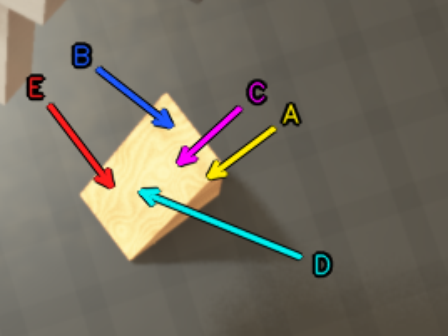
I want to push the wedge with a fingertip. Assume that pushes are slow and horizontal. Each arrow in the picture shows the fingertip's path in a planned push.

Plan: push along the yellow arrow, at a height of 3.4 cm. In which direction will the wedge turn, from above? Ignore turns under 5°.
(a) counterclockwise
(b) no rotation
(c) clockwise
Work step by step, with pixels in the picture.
The push goes from [273, 129] to [210, 176].
In the picture, it goes mostly left.
The center of mass is at [161, 176]. Projected to the push's height, it's at [160, 165].
The push's line passes below the center of mass.
Pushing left, below the center of mass, turns it clockwise.
Answer: c
